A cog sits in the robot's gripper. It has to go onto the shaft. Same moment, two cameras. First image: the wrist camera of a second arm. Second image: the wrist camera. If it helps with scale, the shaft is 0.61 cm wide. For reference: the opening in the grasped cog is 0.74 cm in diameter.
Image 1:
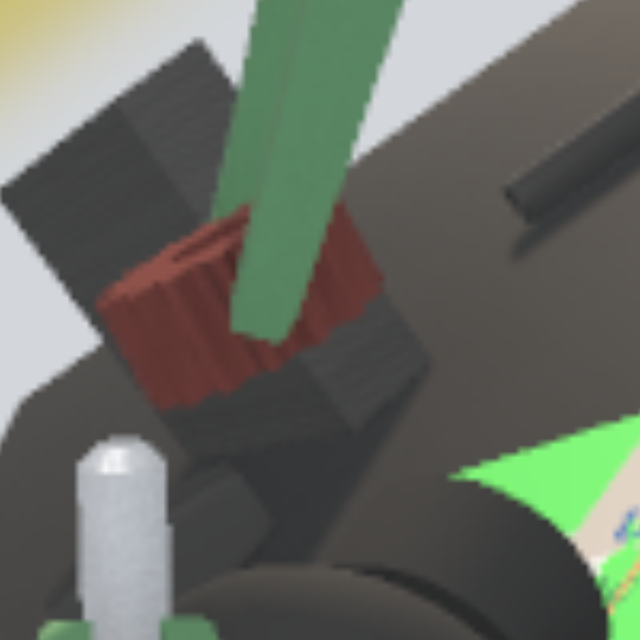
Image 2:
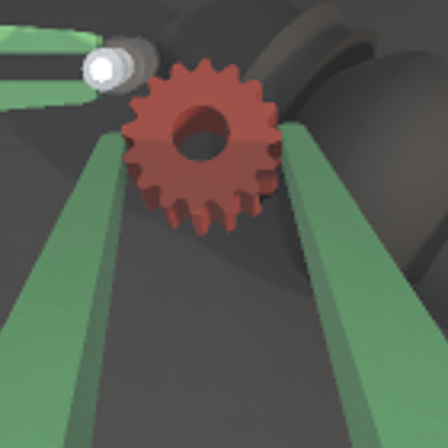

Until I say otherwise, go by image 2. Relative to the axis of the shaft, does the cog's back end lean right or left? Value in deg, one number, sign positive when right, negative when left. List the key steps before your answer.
Leading end at (205, 157)
10 mm back along its center line: (200, 130)
If it were straight, that would be at (204, 169)
The difference has a component of 4.1 px left
At about 8.05 px/mm, that's 4.1 / 8.05 = 0.5 mm
Its back end leans asin(0.5 / 10) = 3° that way, so its leading end points right
=> -3
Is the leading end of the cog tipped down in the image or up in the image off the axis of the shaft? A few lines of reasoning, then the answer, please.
Leading end at (205, 157)
10 mm back along its center line: (200, 130)
If it were straight, that would be at (204, 169)
The difference has a component of 37.9 px up in the image
At about 8.27 px/mm, that's 37.9 / 8.27 = 4.6 mm
Its back end leans asin(4.6 / 10) = 27° that way, so its leading end points down in the image
=> down
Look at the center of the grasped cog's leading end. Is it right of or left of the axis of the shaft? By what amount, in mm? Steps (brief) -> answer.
Leading end at (205, 157), shaft at (101, 69)
Gap along the axis ≈ 4.8 mm
Pushed straight on, it lands at (205, 152)
Its miss has a component of 104.1 px right
Scale that way ≈ 6.98 px/mm
Offset = 104.1 / 6.98 = 14.9 mm
=> right, 14.9 mm
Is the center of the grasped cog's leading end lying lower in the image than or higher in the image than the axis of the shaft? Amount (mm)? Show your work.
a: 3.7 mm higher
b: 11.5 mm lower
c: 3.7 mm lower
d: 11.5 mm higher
Leading end at (205, 157), shaft at (101, 69)
Gap along the axis ≈ 4.8 mm
Pushed straight on, it lands at (205, 152)
Its miss has a component of 82.3 px down in the image
Scale that way ≈ 7.14 px/mm
Offset = 82.3 / 7.14 = 11.5 mm
=> b
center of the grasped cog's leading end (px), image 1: (267, 342)
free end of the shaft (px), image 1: (120, 443)
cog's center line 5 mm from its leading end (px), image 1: (236, 286)
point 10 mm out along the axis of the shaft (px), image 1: (116, 297)
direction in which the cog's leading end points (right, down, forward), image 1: [0.49, 0.87, 0.09]
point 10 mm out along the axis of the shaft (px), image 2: (91, 72)
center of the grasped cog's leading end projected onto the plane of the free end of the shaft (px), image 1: (269, 404)
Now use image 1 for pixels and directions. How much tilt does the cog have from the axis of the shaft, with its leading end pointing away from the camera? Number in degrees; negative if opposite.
5
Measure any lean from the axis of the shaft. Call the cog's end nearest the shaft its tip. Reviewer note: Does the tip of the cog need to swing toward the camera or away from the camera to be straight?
The tip needs to swing 5° toward the camera.
